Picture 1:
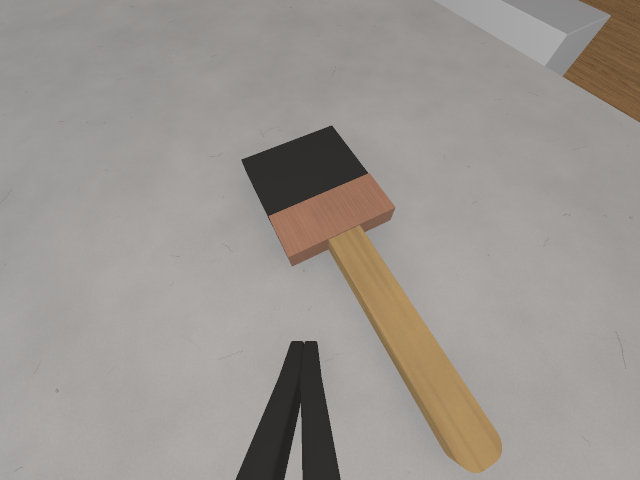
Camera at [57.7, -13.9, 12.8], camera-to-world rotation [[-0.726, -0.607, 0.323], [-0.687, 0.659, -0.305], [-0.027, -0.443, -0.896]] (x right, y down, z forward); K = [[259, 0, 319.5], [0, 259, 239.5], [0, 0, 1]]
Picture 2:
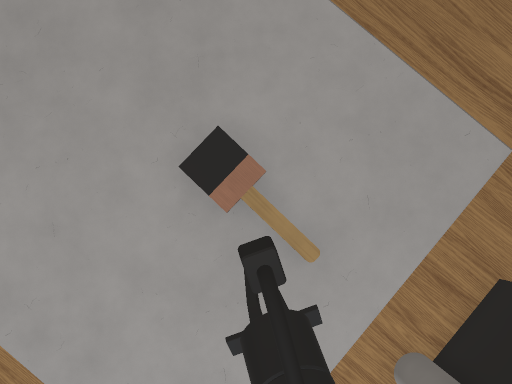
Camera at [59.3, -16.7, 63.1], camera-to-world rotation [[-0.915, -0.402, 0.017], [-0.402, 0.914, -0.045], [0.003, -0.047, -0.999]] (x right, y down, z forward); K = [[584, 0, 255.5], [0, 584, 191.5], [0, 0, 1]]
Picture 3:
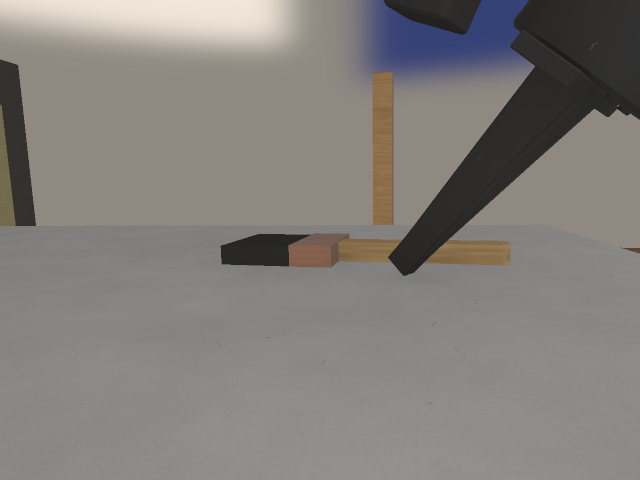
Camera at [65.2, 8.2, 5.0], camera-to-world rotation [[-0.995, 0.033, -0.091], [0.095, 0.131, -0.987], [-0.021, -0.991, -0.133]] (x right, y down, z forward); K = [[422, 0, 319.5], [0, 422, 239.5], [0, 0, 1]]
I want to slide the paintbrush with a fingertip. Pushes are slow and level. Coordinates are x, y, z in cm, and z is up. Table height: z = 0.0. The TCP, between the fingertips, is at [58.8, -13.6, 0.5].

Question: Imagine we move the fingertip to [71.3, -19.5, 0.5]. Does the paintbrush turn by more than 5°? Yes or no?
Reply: No

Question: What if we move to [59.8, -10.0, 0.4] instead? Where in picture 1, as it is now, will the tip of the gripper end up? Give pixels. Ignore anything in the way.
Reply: [224, 408]
